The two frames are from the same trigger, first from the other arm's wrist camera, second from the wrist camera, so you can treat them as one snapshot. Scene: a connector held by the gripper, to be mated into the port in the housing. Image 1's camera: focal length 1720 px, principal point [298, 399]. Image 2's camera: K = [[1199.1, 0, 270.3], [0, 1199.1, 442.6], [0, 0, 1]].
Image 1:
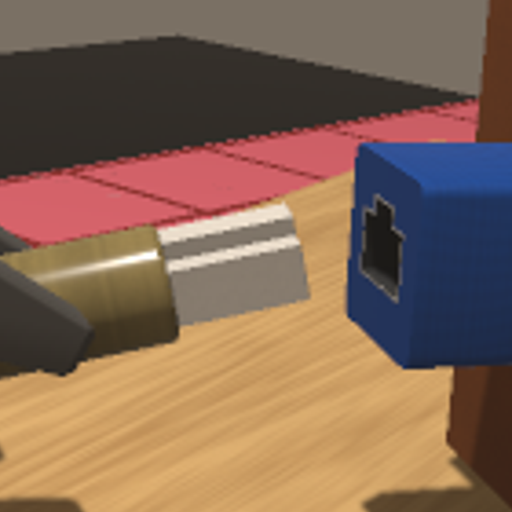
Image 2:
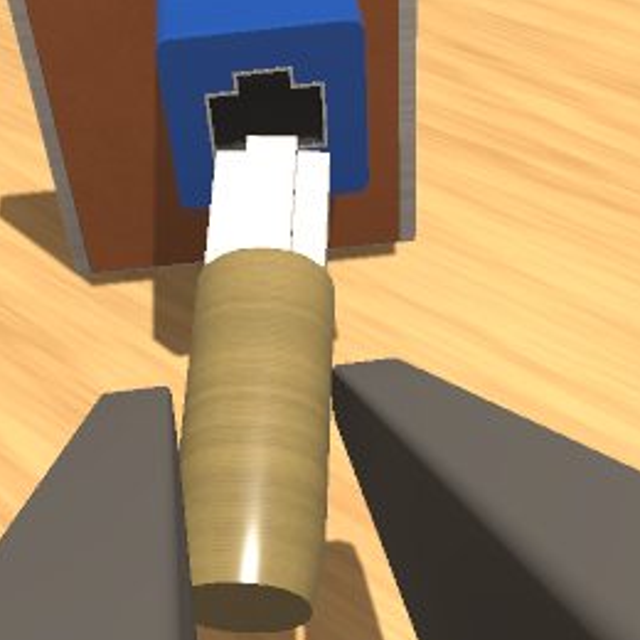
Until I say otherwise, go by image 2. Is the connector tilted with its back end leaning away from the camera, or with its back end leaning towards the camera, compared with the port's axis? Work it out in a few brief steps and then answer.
If it were straight, the connector would be seen about 34° from end-on
It's seen about 48° from end-on
Its back end leans 48 - 34 = 14° away from the camera, so its tip points towards the camera
Answer: away

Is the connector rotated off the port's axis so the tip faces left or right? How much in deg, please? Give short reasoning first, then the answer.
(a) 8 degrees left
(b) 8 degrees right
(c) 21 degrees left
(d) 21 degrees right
Tip at [274, 172]
30 mm back along its center line: [256, 417]
If it were straight, that would be at [295, 366]
The difference has a component of 45.5 px left
At about 11.09 px/mm, that's 45.5 / 11.09 = 4.1 mm
Its back end leans asin(4.1 / 30) = 8° that way, so its tip points right
Answer: b

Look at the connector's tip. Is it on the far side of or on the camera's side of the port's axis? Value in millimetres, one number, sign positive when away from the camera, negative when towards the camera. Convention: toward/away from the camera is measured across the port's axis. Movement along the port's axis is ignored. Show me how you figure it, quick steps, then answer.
Image 2: tip at [274, 172], port at [267, 120]
Image 1: tip at [297, 255], port at [381, 253]
Let g be the gap along the axis, d the offset away from image 2's camera, and s the offset to the right in image 2
s ≈ 0.2 mm
In image 2 it looks 5.3 mm out along the axis: 0.53 g + 0.85 d = 5.3
In image 1 it looks 9.5 mm out along the axis: 0.94 g + 0.09 d - 0.33 s = 9.5
Solving: g = 10.2 mm, d = -0.1 mm
Answer: -0.1
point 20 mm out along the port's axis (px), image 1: [213, 257]
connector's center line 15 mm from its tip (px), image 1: [167, 282]
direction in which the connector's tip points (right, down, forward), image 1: [0.97, -0.21, 0.09]
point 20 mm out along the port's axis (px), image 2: [279, 229]
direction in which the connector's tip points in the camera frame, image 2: [0.06, -0.87, 0.49]
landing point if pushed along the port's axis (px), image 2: [268, 119]
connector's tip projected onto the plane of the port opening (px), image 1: [381, 253]

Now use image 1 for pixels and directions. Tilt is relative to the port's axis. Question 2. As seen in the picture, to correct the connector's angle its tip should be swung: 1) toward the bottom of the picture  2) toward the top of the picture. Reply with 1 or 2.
1

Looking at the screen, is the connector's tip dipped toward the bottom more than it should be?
No

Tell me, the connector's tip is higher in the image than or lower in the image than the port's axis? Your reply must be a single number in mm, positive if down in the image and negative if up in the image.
-0.1
